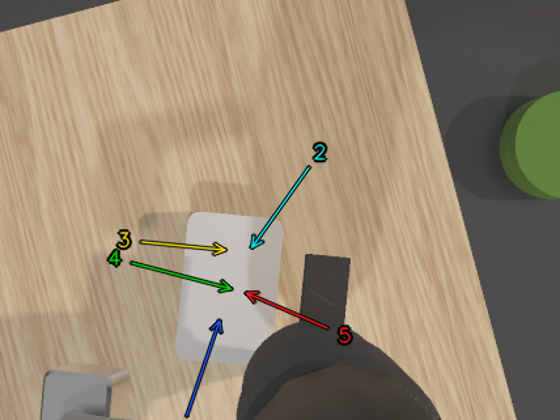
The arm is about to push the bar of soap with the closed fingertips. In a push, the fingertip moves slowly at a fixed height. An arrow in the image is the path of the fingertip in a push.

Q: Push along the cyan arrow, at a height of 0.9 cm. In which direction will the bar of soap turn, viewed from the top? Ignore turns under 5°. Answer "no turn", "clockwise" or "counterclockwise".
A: no turn
